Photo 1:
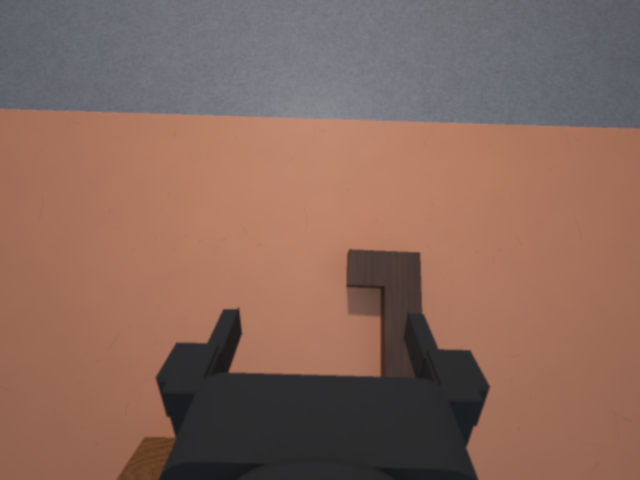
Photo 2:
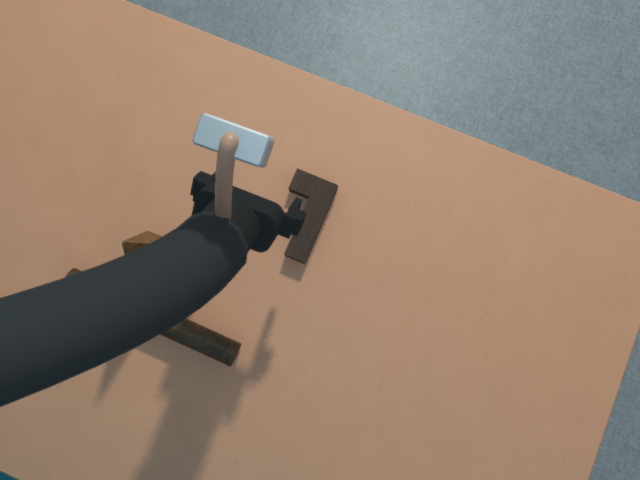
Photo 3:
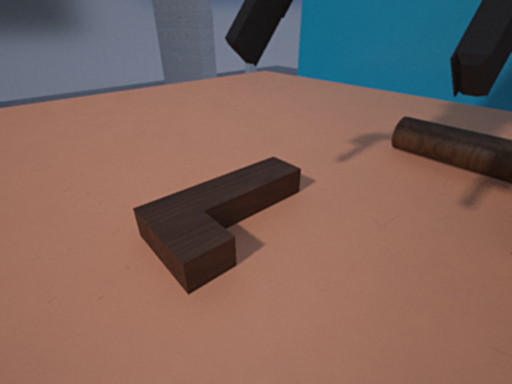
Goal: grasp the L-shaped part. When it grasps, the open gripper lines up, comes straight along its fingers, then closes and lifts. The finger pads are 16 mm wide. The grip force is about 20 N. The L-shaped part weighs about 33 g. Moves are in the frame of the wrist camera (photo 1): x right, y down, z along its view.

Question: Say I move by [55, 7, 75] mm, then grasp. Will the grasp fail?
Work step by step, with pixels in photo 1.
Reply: Open fingertips: [344, 303] and [455, 306]
Their height above the table: 12 mm
Way in: clear.
The fingers overlap it by 14 mm from their tips.
Width at the pads: 25 mm
Once gripped, the pads press on it head-on.
Weight: about 33 g
Center of mass: [393, 310]
The pads can hold that.
Answer: No.
